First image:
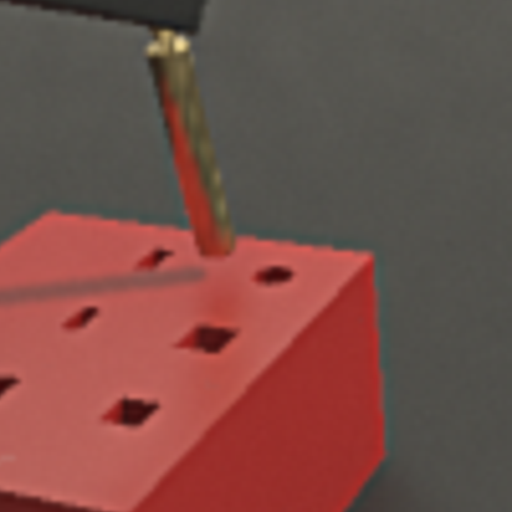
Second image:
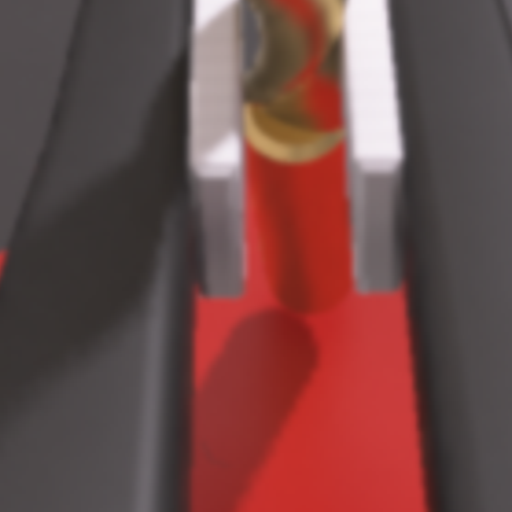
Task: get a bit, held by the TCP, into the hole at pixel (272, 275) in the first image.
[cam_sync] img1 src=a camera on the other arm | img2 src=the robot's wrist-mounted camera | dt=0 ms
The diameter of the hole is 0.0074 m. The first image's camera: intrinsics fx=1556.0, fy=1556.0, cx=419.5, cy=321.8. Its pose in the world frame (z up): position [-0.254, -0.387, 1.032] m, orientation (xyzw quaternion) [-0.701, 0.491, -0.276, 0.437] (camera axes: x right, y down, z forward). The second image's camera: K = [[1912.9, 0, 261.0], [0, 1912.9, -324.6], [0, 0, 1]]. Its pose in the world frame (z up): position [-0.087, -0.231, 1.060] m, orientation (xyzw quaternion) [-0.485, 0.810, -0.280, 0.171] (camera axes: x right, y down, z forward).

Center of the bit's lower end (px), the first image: [218, 251]
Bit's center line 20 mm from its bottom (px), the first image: [192, 147]
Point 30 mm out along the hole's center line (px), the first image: [257, 112]
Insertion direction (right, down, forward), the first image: [0.04, 0.88, 0.47]
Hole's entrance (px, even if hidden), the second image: [409, 219]
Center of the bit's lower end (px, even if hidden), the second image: [310, 269]
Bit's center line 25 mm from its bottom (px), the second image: [301, 169]
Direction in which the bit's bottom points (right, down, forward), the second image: [0.05, 0.52, 0.85]
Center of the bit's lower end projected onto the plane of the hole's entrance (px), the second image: [309, 288]
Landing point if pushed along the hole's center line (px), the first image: [220, 271]
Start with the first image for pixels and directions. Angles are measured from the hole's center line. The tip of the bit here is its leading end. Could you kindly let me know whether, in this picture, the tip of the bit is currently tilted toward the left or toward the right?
The tip is tilted toward the right.
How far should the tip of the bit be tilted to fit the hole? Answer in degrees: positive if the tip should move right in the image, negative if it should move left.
-6.8°
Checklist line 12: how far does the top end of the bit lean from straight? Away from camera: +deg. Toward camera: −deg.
-1.5°
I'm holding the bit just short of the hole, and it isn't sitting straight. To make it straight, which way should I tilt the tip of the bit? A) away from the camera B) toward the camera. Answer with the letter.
B
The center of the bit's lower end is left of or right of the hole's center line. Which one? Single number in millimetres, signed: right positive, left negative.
-9
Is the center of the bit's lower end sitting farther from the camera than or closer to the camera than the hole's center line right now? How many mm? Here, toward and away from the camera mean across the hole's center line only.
4 mm farther
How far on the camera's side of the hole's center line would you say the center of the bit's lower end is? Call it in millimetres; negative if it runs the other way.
-4
